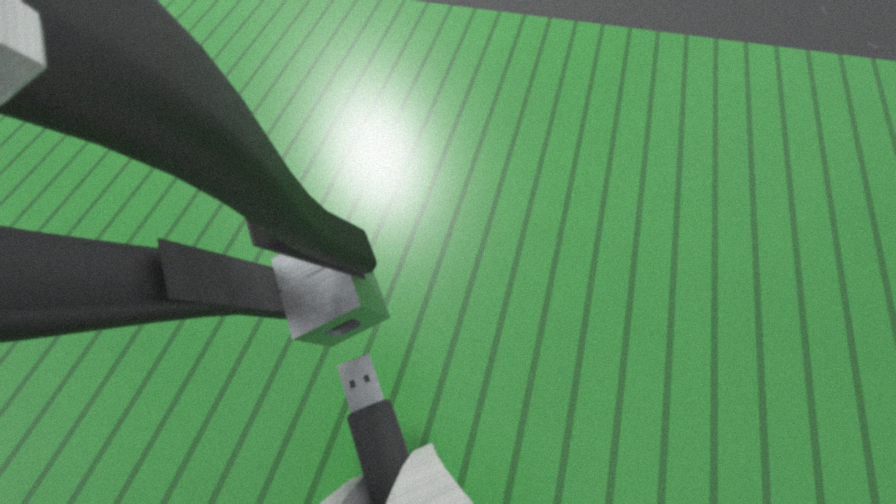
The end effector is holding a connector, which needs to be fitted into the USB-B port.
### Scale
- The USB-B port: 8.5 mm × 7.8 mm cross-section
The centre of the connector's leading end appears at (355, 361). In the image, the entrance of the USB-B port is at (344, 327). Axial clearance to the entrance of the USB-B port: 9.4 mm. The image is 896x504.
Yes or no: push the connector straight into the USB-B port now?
No. Roll the connector 19° anticlockwise, as seen from its tail end. Then slide it straight in.
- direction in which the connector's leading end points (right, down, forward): [-0.38, -0.84, 0.39]
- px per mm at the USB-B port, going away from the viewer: 1.2
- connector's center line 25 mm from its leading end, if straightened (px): (387, 464)
